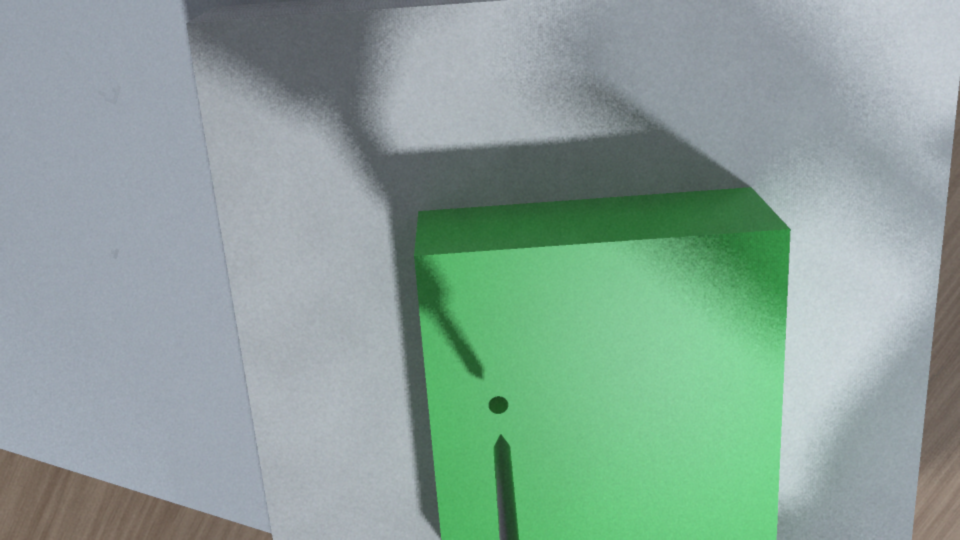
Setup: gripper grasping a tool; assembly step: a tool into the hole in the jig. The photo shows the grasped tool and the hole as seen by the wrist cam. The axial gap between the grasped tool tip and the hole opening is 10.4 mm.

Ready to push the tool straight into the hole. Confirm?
Yes. It's lined up and straight, so push it straight in.
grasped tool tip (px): (500, 435)
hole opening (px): (498, 405)
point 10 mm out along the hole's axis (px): (501, 435)
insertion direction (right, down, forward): [-0.03, -0.36, 0.93]
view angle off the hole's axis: 29°
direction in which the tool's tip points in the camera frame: [-0.02, -0.37, 0.93]
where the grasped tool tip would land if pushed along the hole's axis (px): (498, 403)
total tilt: 0°
